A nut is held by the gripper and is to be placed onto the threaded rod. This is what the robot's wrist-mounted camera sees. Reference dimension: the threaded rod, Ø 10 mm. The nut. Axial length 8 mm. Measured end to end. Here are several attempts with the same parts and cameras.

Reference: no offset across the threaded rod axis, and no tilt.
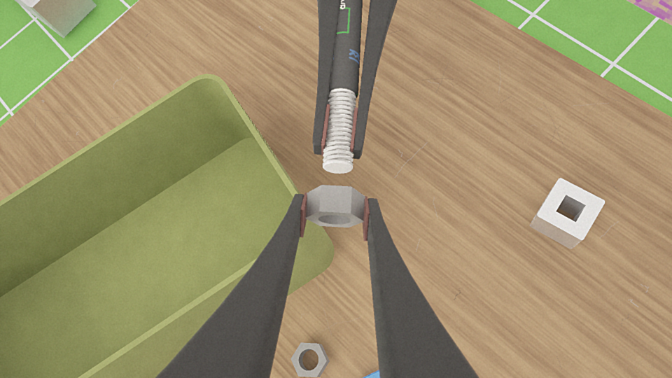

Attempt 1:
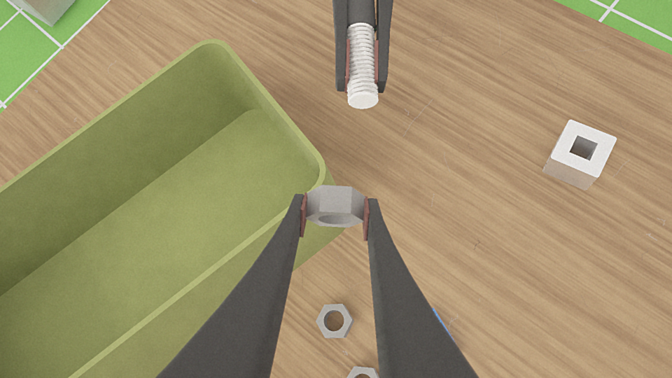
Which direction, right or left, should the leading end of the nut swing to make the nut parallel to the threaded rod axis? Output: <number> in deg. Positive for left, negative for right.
5
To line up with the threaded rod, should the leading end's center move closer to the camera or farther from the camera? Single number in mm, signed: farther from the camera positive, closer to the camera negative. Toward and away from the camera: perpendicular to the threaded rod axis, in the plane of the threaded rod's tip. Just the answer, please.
-8.4
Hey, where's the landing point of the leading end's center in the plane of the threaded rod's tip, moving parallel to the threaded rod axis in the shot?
[334, 115]

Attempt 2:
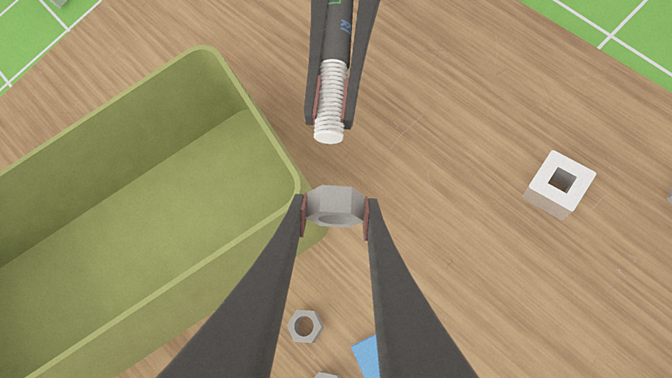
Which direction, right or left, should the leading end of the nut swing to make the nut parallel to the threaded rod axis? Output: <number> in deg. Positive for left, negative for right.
0
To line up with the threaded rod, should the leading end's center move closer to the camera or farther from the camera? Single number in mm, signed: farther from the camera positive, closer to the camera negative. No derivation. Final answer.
0.6
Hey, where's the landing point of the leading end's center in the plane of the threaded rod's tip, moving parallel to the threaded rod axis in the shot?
[339, 138]

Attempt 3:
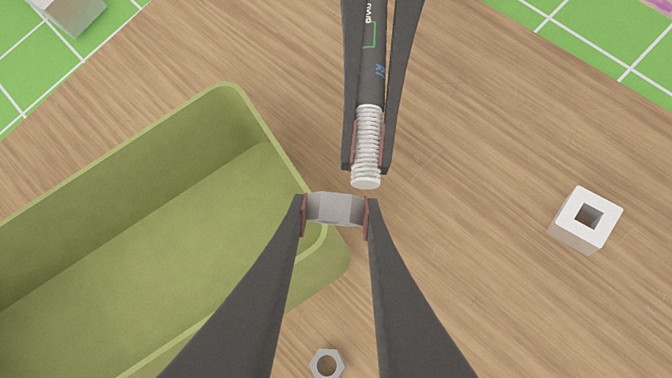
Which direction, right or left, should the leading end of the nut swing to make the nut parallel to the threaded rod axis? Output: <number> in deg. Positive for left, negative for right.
3
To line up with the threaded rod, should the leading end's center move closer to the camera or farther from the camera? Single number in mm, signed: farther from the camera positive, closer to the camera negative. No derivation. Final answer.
2.8
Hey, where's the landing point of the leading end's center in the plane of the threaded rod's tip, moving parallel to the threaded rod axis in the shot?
[337, 180]

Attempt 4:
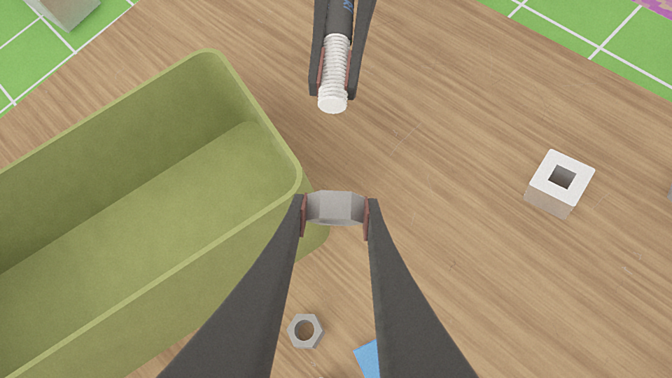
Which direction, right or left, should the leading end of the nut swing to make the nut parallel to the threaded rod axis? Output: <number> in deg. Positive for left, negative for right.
-1
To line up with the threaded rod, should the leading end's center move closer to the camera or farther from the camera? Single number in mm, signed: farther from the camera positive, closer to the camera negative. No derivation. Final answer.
-3.5
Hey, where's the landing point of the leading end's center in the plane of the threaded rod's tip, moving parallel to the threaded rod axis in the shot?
[340, 112]

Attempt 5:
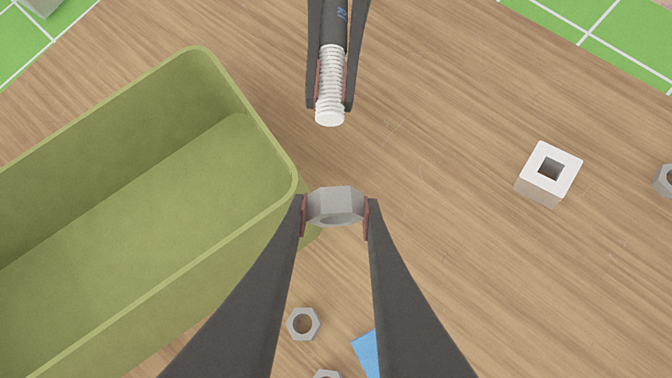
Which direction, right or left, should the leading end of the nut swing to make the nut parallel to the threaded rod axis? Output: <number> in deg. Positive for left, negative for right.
-5
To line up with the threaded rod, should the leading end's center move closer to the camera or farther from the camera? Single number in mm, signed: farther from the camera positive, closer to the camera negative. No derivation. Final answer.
0.3
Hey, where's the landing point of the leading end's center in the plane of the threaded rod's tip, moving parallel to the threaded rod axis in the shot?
[336, 120]

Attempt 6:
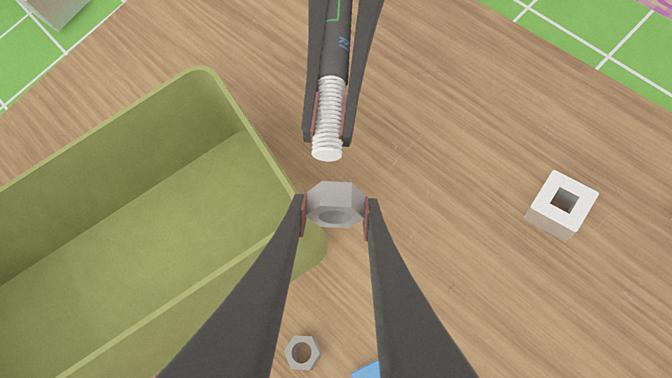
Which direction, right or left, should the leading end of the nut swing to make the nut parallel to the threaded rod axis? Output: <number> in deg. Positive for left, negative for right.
0
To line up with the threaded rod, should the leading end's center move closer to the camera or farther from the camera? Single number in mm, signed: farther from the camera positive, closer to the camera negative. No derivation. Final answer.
-2.6
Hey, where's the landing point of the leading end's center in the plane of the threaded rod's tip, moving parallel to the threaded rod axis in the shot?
[338, 159]

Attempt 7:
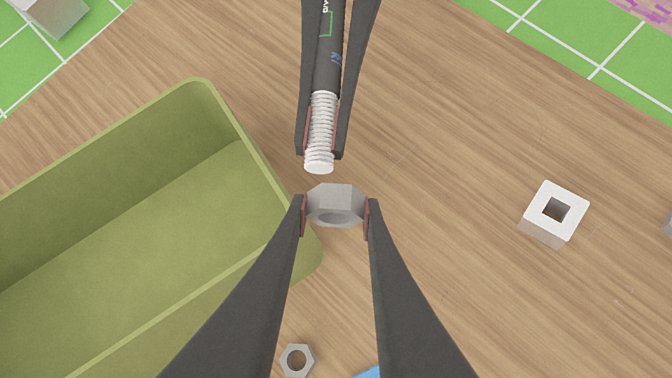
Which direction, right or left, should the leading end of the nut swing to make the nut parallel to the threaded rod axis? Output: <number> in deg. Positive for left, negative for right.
1
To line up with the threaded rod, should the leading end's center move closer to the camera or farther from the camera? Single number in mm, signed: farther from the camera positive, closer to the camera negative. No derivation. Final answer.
2.0
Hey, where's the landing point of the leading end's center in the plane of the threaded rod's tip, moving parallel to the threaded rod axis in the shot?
[337, 167]
